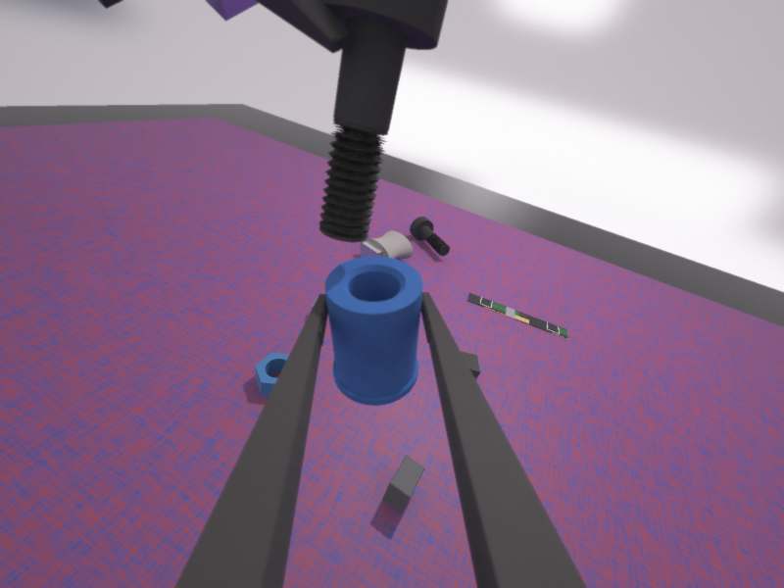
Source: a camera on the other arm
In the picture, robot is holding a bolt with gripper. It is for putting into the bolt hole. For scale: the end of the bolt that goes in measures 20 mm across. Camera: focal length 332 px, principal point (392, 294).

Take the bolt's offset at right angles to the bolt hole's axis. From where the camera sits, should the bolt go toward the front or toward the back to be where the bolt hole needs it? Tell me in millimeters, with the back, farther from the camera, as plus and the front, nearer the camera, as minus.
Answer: -15.6 mm
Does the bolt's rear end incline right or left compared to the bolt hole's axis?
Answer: right
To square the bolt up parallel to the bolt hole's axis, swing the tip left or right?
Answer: right
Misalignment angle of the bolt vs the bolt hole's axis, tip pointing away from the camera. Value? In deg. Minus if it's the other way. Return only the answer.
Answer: -9
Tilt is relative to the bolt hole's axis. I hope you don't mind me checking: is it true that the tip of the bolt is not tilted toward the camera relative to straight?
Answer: No
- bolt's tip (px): (343, 233)
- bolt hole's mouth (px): (374, 281)
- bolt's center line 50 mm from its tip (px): (367, 88)
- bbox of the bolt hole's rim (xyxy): [347, 267, 400, 298]
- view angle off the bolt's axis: 71 degrees
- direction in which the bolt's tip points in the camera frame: [-0.22, 0.86, 0.46]
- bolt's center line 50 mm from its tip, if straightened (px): (331, 84)
